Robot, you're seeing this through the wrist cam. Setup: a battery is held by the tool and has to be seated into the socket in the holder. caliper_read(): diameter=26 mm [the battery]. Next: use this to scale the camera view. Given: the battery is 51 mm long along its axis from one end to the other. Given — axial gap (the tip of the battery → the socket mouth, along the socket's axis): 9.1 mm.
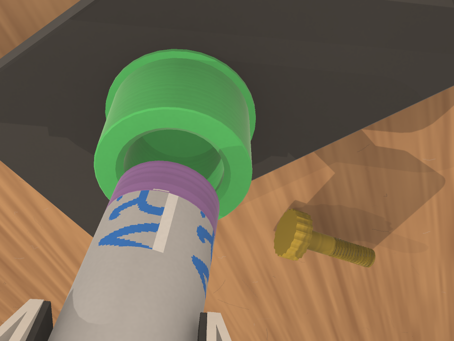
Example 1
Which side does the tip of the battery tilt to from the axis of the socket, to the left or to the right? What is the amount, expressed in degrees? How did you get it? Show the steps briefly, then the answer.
Tip at x=167, y=202
30 mm back along its center line: x=138, y=302
If it were straight, that would be at x=152, y=307
The difference has a component of 14.8 px to the left
At about 5.1 px/mm, that's 14.8 / 5.1 = 2.9 mm
Its rear end leans asin(2.9 / 30) = 6° that way, so its tip points to the right
=> Right, 6°
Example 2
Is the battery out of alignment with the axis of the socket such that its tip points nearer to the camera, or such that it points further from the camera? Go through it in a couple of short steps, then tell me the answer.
Tip at x=167, y=202
30 mm back along its center line: x=138, y=302
If it were straight, that would be at x=152, y=307
The difference has a component of 2.6 px nearer to the camera
At about 2.94 px/mm, that's 2.6 / 2.94 = 0.9 mm
Its rear end leans asin(0.9 / 30) = 2° that way, so its tip points further from the camera
=> Further
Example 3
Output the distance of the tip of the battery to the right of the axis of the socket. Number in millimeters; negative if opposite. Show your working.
Tip at x=167, y=202, socket at x=173, y=175
Gap along the axis ≈ 9.1 mm
Pushed straight in, it lands at x=170, y=178
Its miss has a component of 2.0 px to the left
Scale that way ≈ 3.85 px/mm
Offset = 2.0 / 3.85 = 0.5 mm
=> -0.5
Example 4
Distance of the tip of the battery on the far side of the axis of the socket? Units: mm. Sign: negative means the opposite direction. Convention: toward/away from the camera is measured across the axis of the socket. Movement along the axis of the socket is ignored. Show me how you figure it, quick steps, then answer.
Tip at x=167, y=202, socket at x=173, y=175
Gap along the axis ≈ 9.1 mm
Pushed straight in, it lands at x=170, y=178
Its miss has a component of 3.4 px further from the camera
Scale that way ≈ 2.89 px/mm
Offset = 3.4 / 2.89 = 1.2 mm
=> +1.2
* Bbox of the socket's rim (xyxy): [122, 133, 223, 211]
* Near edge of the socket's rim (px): x=179, y=134
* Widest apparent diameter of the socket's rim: 102 px
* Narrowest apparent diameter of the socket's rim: 77 px
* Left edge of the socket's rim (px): x=122, y=168
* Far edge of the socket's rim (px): x=168, y=210
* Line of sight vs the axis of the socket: 41°
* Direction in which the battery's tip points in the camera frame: [0.09, -0.60, 0.79]
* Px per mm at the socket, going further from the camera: 2.9
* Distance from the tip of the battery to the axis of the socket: 1.3 mm
